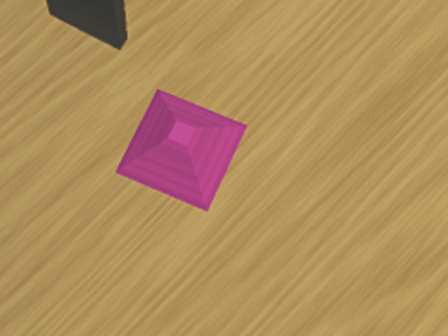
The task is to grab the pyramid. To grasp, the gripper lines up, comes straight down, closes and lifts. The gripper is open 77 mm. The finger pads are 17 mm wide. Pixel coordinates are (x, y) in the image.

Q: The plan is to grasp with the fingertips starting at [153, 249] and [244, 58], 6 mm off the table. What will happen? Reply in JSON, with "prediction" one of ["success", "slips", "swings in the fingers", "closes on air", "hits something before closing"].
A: {"prediction": "slips"}
